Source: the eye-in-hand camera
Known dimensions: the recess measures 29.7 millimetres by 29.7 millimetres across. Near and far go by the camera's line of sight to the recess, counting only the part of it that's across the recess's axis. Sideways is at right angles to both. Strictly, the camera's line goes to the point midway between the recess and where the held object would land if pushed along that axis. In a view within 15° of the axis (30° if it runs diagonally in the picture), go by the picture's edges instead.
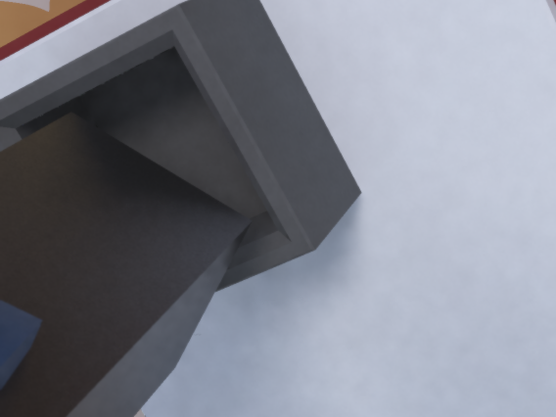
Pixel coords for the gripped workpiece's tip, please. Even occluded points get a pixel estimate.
(126, 245)
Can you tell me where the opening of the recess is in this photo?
(140, 183)
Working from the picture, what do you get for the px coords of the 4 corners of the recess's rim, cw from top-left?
(8, 132), (168, 48), (273, 235), (116, 303)
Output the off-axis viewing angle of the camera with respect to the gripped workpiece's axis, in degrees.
35
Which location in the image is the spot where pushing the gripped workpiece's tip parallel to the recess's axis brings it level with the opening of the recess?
(146, 229)
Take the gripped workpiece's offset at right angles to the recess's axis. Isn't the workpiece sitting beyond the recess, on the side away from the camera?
Yes
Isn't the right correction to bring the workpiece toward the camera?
Yes
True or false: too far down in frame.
True
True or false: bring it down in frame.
False
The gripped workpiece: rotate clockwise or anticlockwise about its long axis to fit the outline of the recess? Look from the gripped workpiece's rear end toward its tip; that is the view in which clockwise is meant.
clockwise
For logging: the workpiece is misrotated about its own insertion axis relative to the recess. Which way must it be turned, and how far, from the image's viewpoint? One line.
clockwise 33 degrees
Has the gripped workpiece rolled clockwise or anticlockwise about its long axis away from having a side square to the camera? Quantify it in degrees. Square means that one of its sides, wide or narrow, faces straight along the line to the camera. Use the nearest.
20° anticlockwise
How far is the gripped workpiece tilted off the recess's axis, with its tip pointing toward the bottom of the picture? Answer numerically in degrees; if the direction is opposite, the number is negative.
-1
